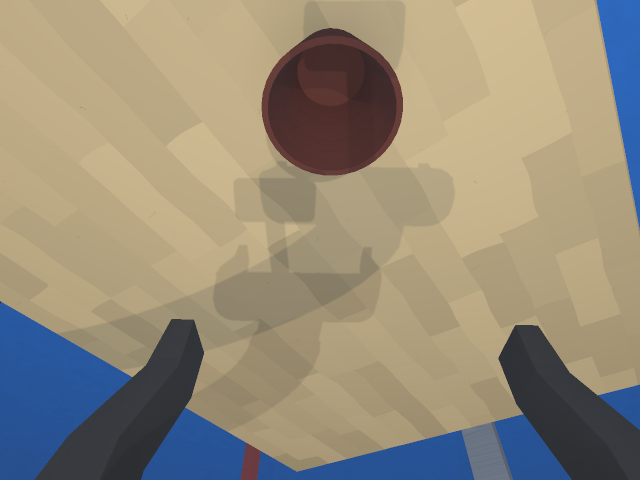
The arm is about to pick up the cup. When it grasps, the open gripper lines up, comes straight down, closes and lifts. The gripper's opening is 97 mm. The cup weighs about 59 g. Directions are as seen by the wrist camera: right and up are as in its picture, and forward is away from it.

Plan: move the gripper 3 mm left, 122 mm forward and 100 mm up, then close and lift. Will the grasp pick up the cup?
Yes
